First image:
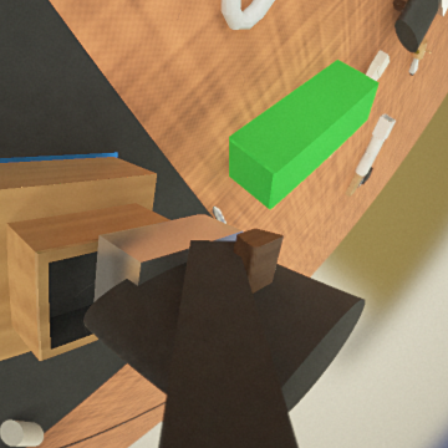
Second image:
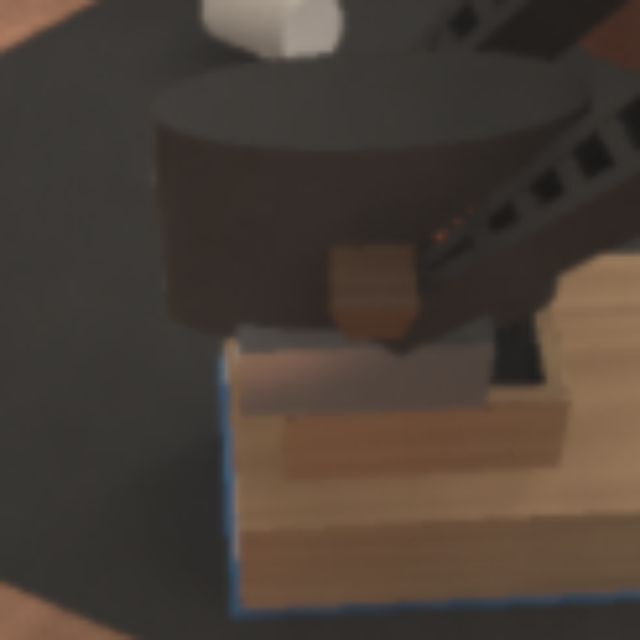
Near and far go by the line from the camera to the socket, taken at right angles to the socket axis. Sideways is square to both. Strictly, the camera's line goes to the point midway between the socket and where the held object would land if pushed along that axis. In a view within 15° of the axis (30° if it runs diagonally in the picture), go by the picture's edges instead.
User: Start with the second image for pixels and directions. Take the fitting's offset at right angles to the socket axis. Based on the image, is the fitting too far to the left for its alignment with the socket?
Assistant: Yes
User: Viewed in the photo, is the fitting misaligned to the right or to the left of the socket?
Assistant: Left
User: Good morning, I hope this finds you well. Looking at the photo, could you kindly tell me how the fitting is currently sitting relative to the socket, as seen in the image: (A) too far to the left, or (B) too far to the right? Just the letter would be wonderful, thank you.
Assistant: A
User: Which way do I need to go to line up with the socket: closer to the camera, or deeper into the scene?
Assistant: Deeper into the scene.
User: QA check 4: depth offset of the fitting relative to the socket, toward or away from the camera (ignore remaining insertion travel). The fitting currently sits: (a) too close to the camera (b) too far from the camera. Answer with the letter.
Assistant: a
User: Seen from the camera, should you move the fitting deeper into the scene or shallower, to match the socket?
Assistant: Deeper
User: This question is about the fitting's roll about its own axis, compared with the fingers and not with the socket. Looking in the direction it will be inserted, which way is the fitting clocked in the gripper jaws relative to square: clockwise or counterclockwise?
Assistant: Clockwise
